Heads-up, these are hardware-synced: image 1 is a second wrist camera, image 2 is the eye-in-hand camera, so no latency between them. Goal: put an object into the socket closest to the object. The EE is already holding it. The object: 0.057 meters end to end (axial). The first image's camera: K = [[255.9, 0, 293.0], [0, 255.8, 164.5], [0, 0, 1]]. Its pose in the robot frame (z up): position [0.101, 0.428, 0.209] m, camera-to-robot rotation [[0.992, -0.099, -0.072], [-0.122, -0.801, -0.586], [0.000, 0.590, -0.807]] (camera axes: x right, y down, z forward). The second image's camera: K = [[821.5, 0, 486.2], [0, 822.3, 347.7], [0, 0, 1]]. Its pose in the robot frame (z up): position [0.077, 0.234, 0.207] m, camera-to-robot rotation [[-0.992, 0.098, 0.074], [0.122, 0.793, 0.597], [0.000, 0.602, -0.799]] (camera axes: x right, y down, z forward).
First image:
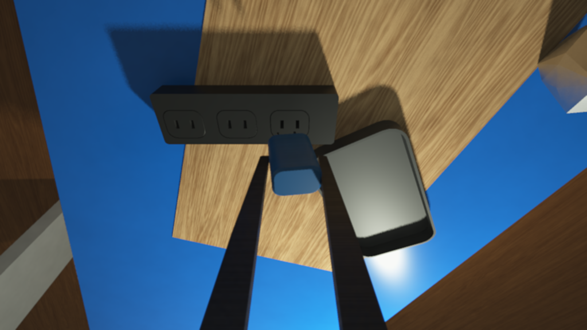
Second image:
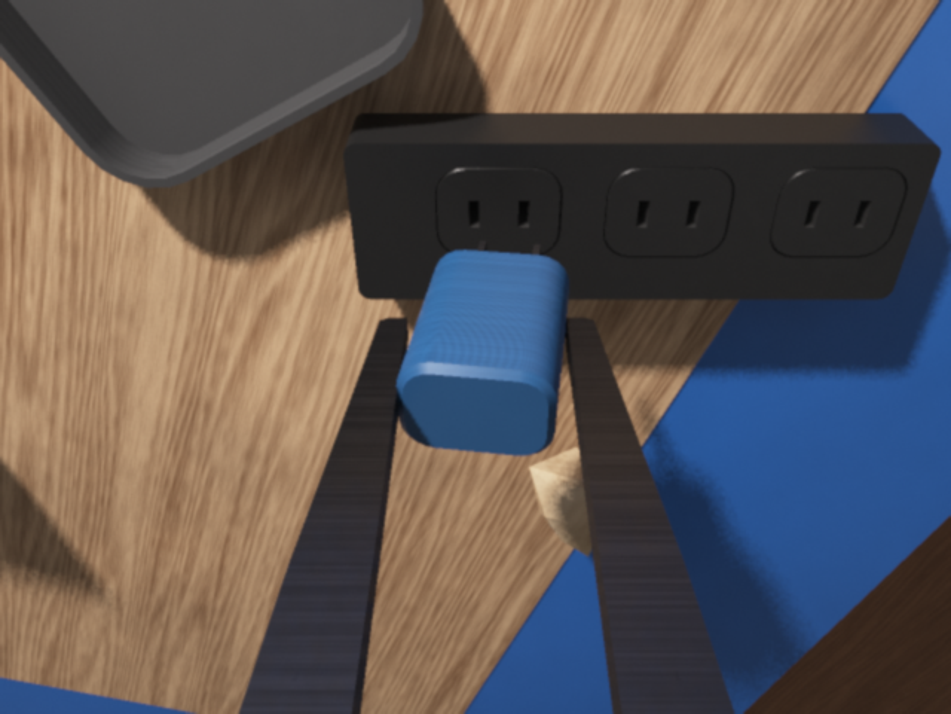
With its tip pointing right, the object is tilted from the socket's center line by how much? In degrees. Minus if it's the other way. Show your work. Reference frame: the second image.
Tip at (510, 253)
50 mm back along its center line: (480, 390)
If it were straight, that would be at (516, 389)
The difference has a component of 35.8 px left
At about 5.31 px/mm, that's 35.8 / 5.31 = 6.7 mm
Its rear end leans asin(6.7 / 50) = 8° that way, so its tip points right
Answer: 8
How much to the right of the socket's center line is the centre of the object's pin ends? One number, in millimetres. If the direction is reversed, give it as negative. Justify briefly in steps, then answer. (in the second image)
Tip at (510, 253), socket at (498, 214)
Gap along the axis ≈ 18.7 mm
Pushed straight in, it lands at (508, 216)
Its miss has a component of 9.6 px right
Scale that way ≈ 3.93 px/mm
Offset = 9.6 / 3.93 = 2.4 mm
Answer: 2.4
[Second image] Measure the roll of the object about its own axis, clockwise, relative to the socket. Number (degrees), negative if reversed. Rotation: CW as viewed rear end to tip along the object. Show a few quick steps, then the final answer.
Across its tip, its midline runs from (480, 251) to (540, 255)
Matched to the socket, that would run from (480, 251) to (540, 255)
So it's rolled about 0°
Answer: 0
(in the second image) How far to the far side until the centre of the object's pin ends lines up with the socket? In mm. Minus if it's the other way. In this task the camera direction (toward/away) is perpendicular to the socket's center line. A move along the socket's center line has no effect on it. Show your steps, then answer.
The second image: tip at (510, 253), socket at (498, 214)
The first image: tip at (286, 135), socket at (289, 124)
Let g be the gap along the axis, d the offset away from the second image's camera, and s the offset to the right in the second image
s ≈ 2.4 mm
In the second image it looks 9.2 mm out along the axis: 0.47 g + 0.88 d - 0.01 s = 9.2
In the first image it looks 8.2 mm out along the axis: 0.46 g - 0.89 d + 0.07 s = 8.2
Solving: g = 18.6 mm, d = 0.6 mm
Answer: -0.6
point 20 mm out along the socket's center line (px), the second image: (499, 254)
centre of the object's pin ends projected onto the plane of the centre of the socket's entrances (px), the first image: (286, 124)
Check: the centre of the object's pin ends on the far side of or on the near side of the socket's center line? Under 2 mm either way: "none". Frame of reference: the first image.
none
